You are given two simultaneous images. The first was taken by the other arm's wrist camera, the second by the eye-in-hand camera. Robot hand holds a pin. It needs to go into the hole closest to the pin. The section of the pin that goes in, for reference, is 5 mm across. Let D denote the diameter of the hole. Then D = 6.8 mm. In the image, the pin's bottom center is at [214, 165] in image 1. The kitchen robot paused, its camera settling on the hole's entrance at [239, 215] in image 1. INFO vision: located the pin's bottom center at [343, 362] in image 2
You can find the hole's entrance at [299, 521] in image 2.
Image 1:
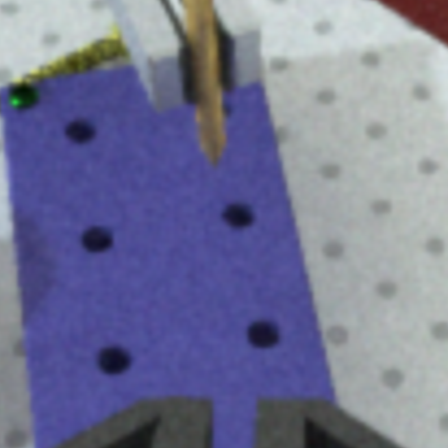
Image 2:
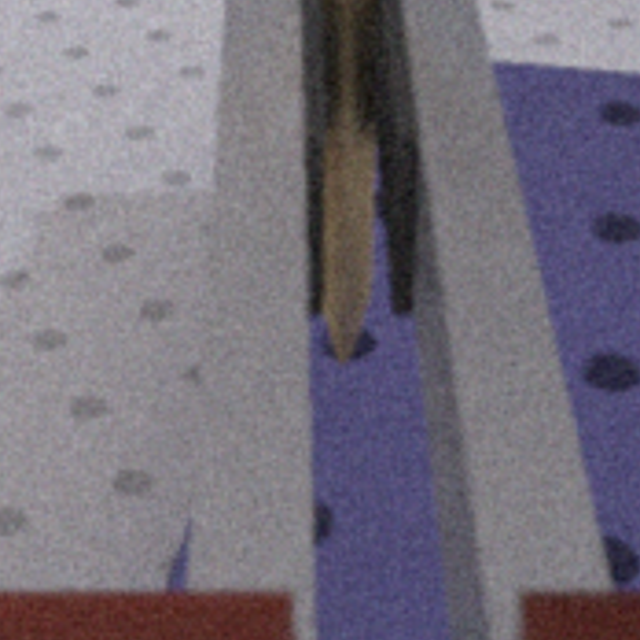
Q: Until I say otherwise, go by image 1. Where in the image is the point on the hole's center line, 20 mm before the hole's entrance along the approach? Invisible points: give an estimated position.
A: [233, 153]
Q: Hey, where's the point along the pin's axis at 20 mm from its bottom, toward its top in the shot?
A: [208, 101]
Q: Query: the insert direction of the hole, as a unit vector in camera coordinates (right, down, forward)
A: [0.04, 0.61, 0.79]
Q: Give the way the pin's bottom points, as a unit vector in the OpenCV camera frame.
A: [0.02, 0.58, 0.82]
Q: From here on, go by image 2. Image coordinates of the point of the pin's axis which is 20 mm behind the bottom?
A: [346, 170]
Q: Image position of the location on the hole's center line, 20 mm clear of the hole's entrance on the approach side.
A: [300, 348]
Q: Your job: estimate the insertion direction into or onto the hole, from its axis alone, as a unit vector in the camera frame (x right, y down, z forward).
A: [0.00, 0.92, 0.39]
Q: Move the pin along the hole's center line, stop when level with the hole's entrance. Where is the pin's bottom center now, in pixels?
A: [341, 519]
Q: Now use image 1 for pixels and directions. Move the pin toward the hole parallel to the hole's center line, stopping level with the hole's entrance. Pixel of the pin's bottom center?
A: [221, 222]
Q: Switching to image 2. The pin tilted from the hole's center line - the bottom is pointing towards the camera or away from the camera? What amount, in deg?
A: 2 degrees towards
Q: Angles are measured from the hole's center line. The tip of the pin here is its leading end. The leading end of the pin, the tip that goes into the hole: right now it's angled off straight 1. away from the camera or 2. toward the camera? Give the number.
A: 2
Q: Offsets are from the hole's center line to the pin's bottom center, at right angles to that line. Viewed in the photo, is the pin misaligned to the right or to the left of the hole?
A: Right
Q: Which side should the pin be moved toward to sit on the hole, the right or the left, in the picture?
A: left
